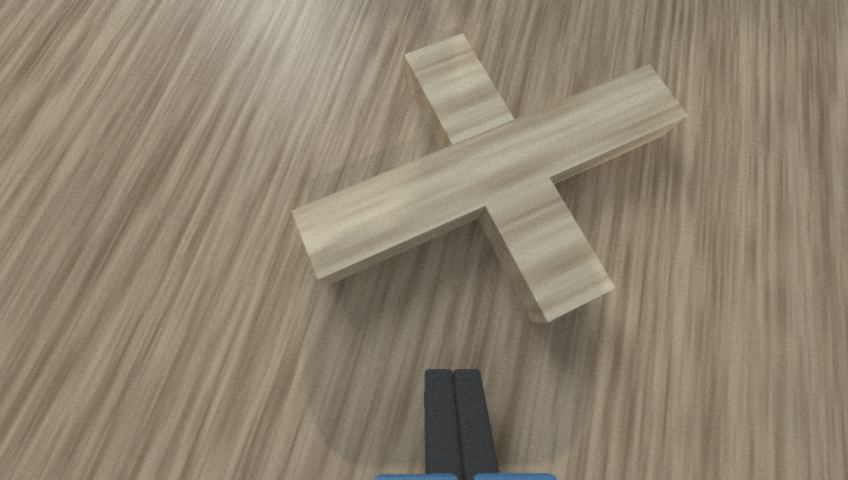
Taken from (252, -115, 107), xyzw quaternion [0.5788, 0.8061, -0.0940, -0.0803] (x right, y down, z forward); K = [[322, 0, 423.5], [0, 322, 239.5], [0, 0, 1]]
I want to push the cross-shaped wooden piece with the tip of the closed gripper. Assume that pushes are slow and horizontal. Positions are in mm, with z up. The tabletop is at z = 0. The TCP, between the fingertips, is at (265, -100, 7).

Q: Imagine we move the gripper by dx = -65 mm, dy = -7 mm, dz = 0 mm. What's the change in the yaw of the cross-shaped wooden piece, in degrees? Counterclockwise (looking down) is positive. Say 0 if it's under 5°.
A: 0
